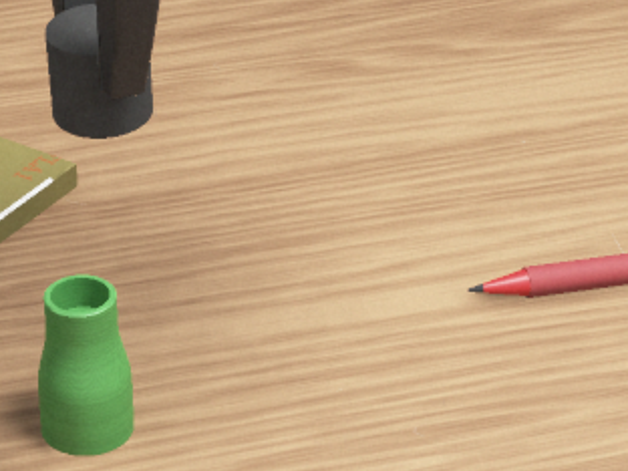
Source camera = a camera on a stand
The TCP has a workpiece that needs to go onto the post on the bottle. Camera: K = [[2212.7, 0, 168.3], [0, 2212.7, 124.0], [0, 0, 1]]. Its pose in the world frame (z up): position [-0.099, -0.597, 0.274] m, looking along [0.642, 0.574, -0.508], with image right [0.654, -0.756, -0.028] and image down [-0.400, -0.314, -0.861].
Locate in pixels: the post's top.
(80, 294)
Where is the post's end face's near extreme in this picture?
(80, 315)
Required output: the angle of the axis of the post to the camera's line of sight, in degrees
55 deg
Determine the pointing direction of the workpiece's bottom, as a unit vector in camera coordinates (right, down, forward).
[0.05, 0.84, 0.54]
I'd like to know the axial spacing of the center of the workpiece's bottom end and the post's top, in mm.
72.0 mm
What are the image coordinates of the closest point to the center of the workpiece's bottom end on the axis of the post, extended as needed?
(66, 59)
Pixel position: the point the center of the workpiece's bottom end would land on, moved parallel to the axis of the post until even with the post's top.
(114, 353)
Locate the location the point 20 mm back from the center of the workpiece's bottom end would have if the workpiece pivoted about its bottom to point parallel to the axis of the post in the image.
(99, 39)
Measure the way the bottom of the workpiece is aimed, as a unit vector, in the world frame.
[0.04, 0.01, -1.00]
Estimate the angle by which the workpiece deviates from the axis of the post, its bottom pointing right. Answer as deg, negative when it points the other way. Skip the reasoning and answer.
1
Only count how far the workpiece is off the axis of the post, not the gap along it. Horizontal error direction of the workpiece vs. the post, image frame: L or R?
R
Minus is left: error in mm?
8.4 mm
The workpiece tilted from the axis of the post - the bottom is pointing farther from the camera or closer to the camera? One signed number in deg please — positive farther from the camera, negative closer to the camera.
2
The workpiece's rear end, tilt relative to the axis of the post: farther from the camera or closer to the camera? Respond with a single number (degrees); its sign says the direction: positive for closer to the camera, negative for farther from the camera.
2
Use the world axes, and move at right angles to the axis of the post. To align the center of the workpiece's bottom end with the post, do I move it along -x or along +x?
+x
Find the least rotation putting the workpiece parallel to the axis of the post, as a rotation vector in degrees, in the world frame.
[0, 2, 0]
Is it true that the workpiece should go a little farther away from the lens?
Yes
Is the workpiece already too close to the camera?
Yes
